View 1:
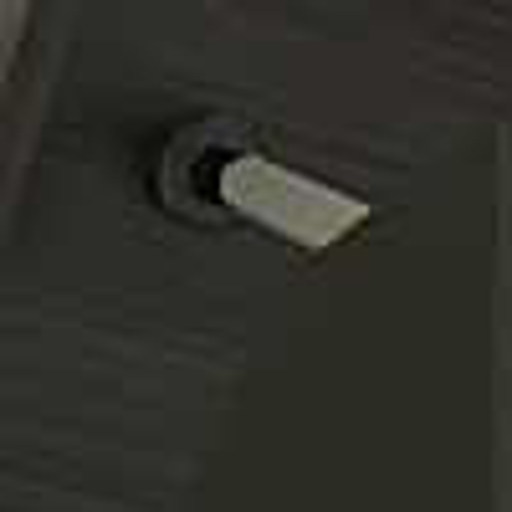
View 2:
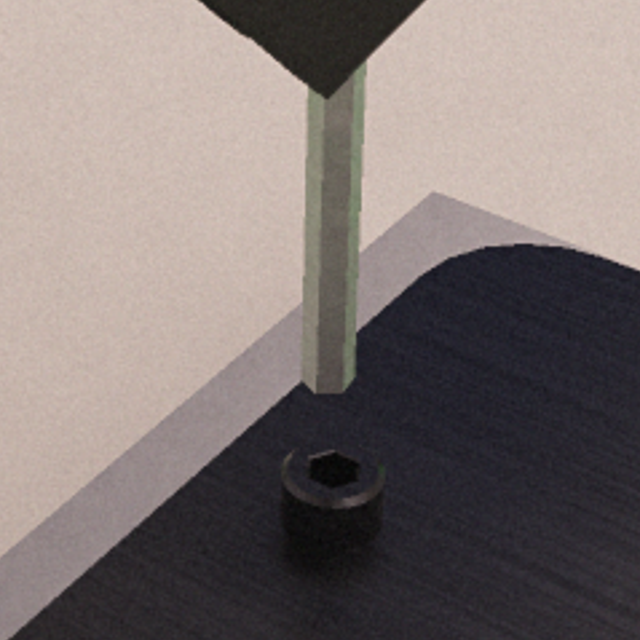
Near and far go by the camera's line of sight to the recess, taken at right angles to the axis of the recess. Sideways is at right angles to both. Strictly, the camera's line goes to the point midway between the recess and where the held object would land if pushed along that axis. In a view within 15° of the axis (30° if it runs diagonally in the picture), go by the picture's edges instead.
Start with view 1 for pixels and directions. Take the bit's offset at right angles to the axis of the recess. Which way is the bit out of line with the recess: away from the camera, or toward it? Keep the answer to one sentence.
It is out of line toward the camera.
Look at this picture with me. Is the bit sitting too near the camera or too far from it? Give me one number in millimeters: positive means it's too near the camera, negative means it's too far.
+1.0 mm
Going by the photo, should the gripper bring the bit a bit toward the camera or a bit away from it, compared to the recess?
A bit away from the camera, 1.0 mm.
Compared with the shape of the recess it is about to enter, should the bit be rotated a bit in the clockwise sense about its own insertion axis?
No
